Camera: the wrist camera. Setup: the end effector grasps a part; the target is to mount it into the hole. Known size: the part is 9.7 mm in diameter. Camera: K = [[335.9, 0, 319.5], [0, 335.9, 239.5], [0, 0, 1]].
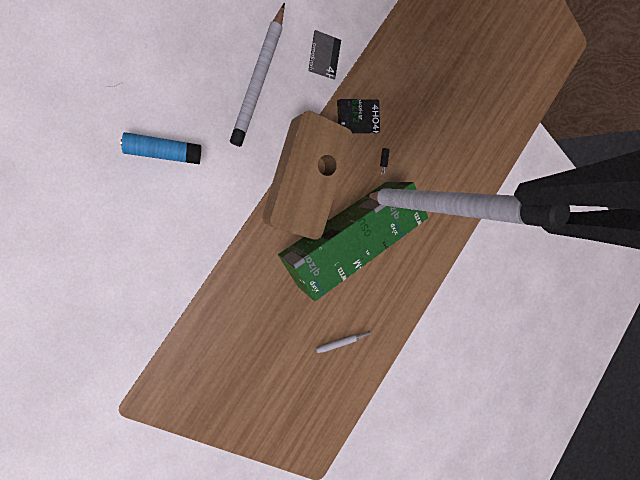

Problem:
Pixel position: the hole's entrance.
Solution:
(327, 165)
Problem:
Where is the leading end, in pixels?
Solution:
(367, 195)
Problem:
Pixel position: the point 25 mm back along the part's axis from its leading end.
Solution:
(391, 197)
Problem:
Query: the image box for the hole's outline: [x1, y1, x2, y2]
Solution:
[317, 154, 336, 176]
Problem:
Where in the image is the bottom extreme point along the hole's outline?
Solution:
(327, 176)
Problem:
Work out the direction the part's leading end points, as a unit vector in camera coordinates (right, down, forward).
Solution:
[-0.41, -0.17, 0.90]
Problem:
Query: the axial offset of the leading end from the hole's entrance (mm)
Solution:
66.8 mm
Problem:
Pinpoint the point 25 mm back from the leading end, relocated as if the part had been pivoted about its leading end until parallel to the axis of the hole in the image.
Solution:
(390, 196)
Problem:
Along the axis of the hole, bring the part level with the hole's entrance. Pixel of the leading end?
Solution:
(324, 192)
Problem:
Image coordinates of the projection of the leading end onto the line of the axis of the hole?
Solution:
(371, 159)
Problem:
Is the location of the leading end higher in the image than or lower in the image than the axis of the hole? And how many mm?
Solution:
Lower, 21.4 mm
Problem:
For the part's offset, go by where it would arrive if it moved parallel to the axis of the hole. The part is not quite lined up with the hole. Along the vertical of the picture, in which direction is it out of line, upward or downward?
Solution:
Downward
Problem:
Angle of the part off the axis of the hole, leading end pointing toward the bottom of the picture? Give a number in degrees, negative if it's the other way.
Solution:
-1
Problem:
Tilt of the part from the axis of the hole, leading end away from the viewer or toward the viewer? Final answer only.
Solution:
Toward
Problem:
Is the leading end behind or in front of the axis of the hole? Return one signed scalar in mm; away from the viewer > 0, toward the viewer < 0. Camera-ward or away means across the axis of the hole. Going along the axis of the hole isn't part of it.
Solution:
-3.1
